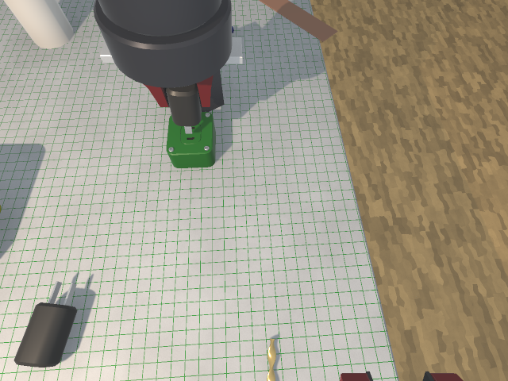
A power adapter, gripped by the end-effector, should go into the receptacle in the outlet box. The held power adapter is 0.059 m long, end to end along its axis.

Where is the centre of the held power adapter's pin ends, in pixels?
(189, 128)

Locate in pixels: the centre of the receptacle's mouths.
(190, 133)

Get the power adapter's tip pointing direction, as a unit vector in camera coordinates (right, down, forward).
[-0.09, 0.44, 0.89]

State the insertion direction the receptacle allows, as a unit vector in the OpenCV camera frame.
[0.00, 0.44, 0.90]

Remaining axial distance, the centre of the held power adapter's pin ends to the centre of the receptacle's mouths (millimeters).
7.2 mm

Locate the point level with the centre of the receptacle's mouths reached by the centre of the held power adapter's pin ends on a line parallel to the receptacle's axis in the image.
(190, 132)

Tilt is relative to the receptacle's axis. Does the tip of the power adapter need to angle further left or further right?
Further right

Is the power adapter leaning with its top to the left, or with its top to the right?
Top to the right

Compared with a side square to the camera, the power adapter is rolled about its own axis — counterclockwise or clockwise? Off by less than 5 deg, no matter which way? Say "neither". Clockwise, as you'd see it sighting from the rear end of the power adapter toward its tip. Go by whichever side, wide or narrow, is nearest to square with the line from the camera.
Clockwise
